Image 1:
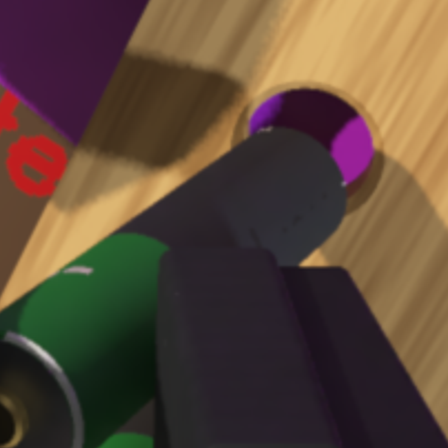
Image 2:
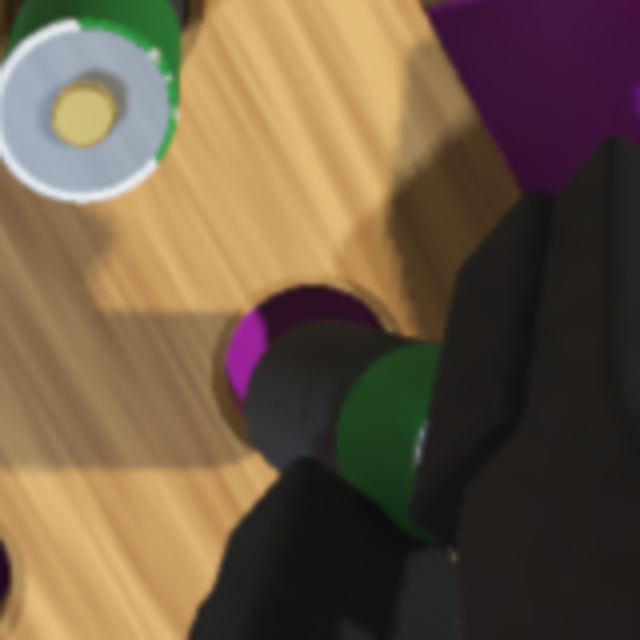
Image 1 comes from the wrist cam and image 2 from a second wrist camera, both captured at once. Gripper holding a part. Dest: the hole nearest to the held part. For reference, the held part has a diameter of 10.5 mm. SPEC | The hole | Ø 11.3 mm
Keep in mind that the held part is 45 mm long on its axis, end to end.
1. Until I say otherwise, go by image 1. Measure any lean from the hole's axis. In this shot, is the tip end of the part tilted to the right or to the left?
It's tilted to the right.
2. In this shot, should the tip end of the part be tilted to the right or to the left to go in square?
It should be tilted to the left.
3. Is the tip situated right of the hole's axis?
no
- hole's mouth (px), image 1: (306, 152)
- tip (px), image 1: (288, 187)
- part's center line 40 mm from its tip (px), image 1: (39, 385)
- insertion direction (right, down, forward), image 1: [0.26, -0.25, 0.93]
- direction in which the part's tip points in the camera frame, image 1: [0.53, -0.20, 0.82]
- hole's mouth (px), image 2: (310, 369)
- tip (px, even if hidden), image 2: (322, 401)
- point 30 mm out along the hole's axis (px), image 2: (325, 528)
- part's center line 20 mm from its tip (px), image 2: (398, 427)
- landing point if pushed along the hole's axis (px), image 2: (317, 361)
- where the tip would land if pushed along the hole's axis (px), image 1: (298, 150)
